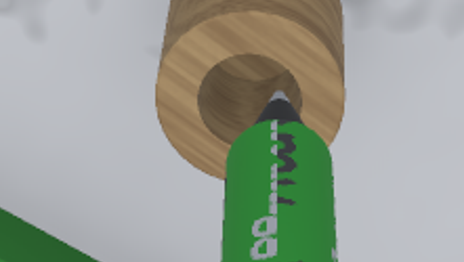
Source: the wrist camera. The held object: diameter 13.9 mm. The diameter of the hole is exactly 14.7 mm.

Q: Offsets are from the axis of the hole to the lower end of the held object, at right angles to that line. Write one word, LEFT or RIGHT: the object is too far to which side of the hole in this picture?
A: RIGHT
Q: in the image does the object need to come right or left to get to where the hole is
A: left
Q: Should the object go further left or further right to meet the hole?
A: left
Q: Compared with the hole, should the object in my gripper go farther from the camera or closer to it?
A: It should go farther from the camera.
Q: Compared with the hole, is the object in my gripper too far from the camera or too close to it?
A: It's too close to the camera.
